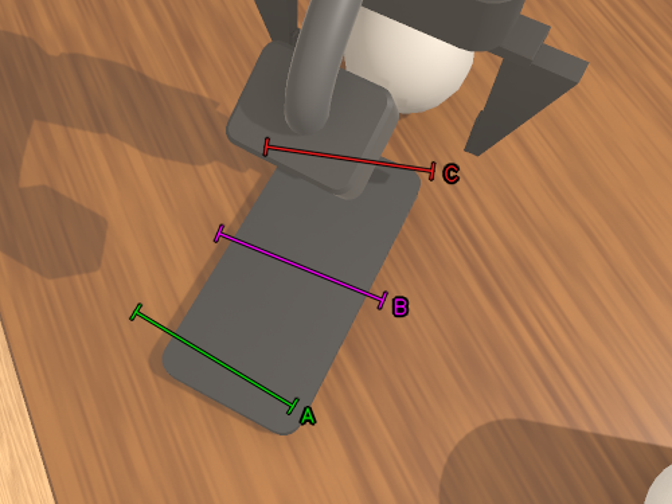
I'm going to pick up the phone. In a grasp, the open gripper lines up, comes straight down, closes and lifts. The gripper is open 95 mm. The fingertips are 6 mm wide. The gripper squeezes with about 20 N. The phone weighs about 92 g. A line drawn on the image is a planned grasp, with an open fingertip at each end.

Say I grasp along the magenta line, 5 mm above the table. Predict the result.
It's held firmly, and lifts cleanly.
